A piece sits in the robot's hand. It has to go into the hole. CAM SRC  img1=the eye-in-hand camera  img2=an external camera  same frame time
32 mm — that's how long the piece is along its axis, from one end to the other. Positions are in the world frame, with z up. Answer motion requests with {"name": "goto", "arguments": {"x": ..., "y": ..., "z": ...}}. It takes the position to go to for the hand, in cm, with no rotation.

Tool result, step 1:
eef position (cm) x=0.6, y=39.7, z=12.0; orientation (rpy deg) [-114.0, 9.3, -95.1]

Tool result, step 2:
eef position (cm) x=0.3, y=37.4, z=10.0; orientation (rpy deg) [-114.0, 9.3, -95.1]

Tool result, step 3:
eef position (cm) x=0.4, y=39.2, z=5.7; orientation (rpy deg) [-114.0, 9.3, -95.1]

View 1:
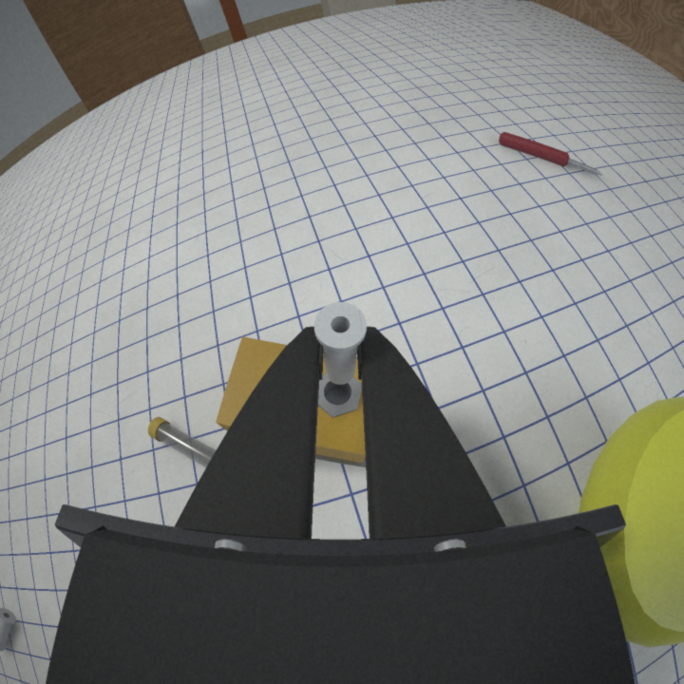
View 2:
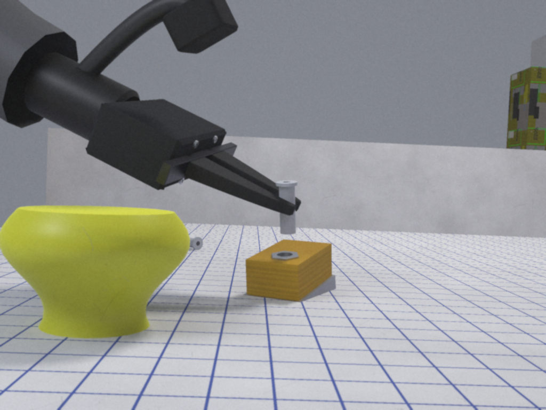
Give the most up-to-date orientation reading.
[-114.0, 9.3, -95.1]
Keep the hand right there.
{"name": "goto", "arguments": {"x": 0.4, "y": 39.2, "z": 5.7}}
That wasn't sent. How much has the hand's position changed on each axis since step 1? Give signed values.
x=-0.2, y=-0.5, z=-6.3
